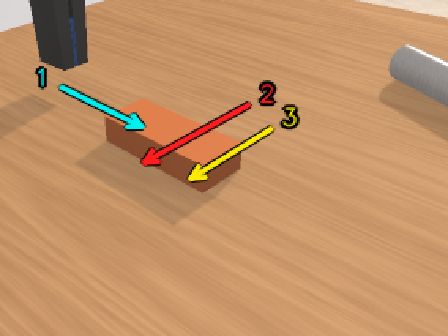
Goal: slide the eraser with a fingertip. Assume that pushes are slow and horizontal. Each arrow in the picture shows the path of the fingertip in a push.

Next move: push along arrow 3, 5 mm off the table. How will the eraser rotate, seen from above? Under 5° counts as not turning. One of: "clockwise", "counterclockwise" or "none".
clockwise
